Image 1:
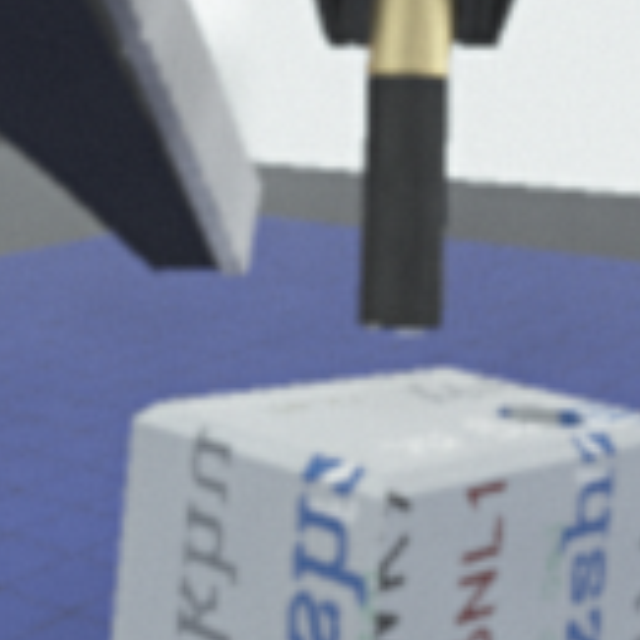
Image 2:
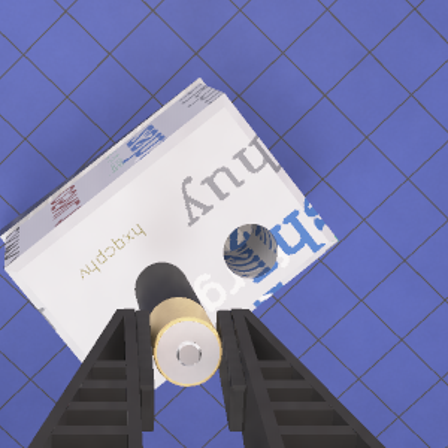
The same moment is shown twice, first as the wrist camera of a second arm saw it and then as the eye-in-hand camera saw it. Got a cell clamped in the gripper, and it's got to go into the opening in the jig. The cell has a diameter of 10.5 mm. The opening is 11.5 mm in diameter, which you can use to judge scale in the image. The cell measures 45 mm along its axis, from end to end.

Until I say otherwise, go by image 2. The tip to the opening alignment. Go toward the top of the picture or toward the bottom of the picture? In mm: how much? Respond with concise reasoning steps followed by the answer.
Tip at (161,288), opening at (250,251)
Gap along the axis ≈ 10.8 mm
Pushed straight in, it lands at (154,274)
Its miss has a component of 20.8 px toward the bottom of the picture
Scale that way ≈ 4.82 px/mm
Offset = 20.8 / 4.82 = 4.3 mm
Answer: Up, 4.3 mm
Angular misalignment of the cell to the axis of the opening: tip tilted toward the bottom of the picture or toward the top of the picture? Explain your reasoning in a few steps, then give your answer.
Tip at (161,288)
30 mm back along its center line: (178,328)
If it were straight, that would be at (187,339)
The difference has a component of 10.5 px toward the top of the picture
At about 5.99 px/mm, that's 10.5 / 5.99 = 1.8 mm
Its rear end leans asin(1.8 / 30) = 3° that way, so its tip points toward the bottom of the picture
Answer: Down
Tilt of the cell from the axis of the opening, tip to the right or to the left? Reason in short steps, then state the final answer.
Tip at (161,288)
30 mm back along its center line: (178,328)
If it were straight, that would be at (187,339)
The difference has a component of 9.2 px to the left
At about 6.06 px/mm, that's 9.2 / 6.06 = 1.5 mm
Its rear end leans asin(1.5 / 30) = 3° that way, so its tip points to the right
Answer: Right
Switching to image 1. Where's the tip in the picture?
(400,327)
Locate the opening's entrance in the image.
(540,415)
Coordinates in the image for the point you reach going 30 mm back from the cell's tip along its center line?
(408,79)
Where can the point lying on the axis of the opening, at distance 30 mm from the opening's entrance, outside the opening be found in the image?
(561,179)
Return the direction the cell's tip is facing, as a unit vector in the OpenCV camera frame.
[-0.03, 1.00, -0.06]
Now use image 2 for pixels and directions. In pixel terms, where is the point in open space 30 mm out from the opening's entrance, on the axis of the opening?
(289,291)
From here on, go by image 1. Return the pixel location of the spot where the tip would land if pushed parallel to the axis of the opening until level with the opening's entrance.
(392,416)
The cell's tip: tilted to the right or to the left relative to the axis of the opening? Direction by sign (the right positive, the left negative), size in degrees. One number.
4
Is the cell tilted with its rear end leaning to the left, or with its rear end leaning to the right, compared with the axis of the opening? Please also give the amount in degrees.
Left, 4 degrees
